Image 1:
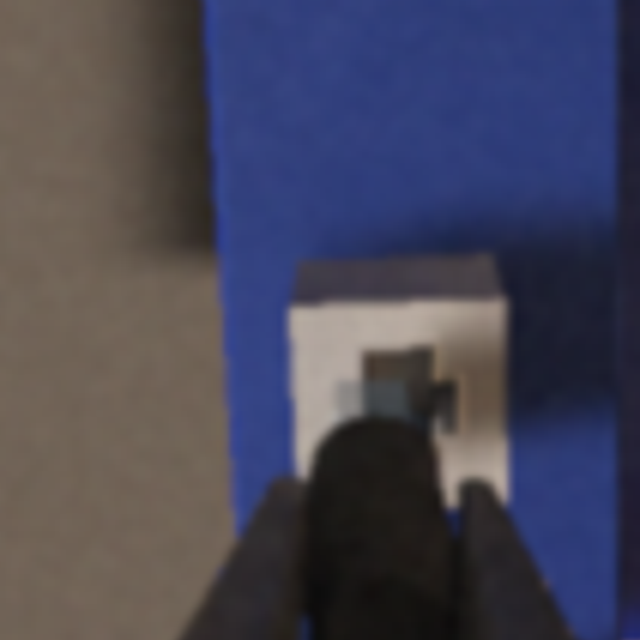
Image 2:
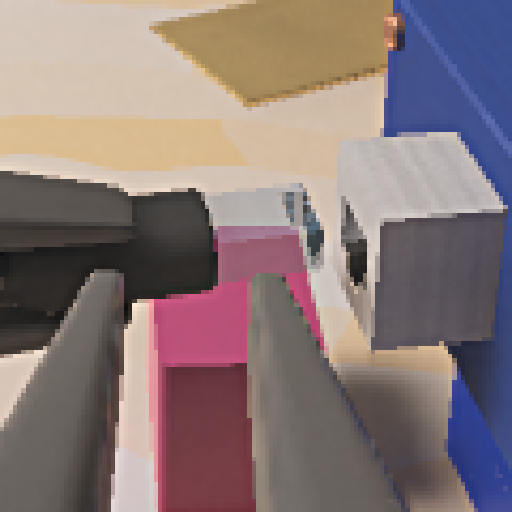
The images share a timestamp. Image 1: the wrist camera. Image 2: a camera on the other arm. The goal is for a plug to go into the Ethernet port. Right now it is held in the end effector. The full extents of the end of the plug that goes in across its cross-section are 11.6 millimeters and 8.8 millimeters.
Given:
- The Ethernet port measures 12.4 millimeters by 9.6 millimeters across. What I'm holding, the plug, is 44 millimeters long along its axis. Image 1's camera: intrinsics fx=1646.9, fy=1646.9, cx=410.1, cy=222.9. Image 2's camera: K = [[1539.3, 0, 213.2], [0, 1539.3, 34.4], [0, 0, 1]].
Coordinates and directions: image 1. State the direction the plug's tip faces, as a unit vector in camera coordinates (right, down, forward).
[-0.05, -0.22, 0.97]
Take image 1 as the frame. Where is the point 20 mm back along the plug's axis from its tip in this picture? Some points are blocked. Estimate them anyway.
[375, 517]
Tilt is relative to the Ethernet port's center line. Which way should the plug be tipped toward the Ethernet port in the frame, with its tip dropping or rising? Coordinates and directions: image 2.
dropping
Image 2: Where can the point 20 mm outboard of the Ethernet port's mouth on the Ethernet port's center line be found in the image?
[214, 255]
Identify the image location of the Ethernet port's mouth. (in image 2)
[354, 243]
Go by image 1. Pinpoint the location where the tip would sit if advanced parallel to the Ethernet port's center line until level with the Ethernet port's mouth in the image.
[369, 414]
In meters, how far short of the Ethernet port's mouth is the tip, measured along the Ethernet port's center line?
0.006 m
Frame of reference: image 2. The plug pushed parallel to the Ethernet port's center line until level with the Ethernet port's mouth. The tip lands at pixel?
[354, 222]
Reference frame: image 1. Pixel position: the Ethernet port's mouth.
[400, 407]
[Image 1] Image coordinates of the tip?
[369, 436]
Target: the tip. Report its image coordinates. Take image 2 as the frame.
[312, 225]
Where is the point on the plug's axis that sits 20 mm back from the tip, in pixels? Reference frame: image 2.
[171, 243]
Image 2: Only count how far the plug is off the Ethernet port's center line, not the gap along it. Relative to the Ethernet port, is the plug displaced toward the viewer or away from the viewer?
Toward the viewer
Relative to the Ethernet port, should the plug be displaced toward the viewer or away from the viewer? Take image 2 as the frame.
Away from the viewer
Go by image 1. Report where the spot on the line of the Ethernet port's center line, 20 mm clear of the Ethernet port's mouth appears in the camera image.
[403, 486]
